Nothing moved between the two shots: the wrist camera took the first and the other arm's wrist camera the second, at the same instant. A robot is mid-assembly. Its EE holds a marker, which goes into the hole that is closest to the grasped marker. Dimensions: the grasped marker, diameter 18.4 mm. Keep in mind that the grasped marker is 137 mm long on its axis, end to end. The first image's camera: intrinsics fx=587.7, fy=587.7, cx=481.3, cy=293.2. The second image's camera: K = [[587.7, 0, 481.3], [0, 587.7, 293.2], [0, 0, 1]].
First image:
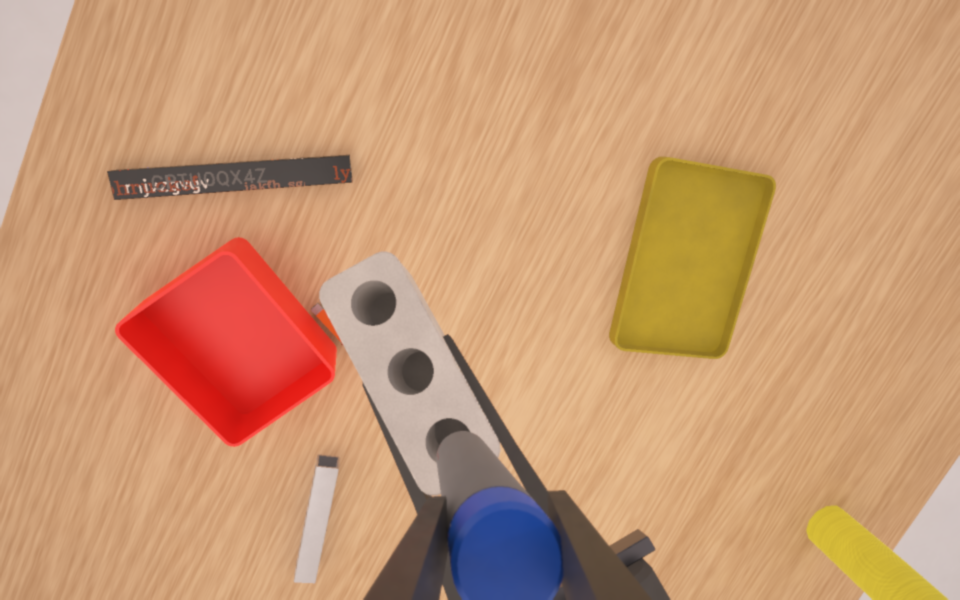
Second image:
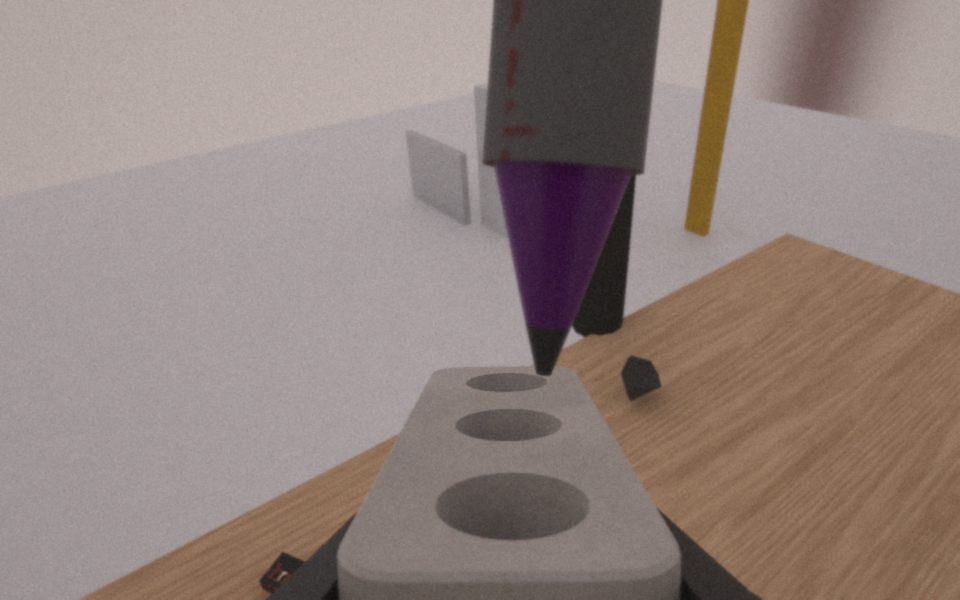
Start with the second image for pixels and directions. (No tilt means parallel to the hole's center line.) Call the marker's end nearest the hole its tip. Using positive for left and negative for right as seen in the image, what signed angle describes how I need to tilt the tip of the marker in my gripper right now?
-6°

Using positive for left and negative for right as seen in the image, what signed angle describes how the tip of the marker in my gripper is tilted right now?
6°

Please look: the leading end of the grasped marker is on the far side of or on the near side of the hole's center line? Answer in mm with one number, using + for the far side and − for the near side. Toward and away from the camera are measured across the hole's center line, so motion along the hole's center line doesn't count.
-2.7

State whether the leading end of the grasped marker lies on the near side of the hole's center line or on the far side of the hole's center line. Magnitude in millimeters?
2.7 mm to the near side

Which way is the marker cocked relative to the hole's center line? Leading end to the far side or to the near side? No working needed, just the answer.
far side

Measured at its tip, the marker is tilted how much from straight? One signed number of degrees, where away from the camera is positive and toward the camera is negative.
+3°

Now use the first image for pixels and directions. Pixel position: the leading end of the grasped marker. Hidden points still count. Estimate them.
(458, 448)

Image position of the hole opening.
(448, 442)

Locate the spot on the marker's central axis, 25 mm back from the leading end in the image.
(463, 458)

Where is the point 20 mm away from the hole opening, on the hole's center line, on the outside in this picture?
(445, 448)

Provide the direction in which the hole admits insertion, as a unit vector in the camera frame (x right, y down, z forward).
[0.01, 0.13, 0.99]

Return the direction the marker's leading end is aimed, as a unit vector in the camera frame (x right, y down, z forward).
[-0.10, 0.13, 0.99]

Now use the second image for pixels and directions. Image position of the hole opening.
(512, 502)

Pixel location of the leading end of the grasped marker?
(543, 373)

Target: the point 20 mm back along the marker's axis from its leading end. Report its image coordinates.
(558, 207)

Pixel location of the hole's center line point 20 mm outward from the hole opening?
(508, 348)

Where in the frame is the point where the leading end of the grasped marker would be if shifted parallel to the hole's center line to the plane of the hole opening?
(546, 511)

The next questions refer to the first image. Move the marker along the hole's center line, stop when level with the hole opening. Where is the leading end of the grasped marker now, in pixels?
(460, 443)
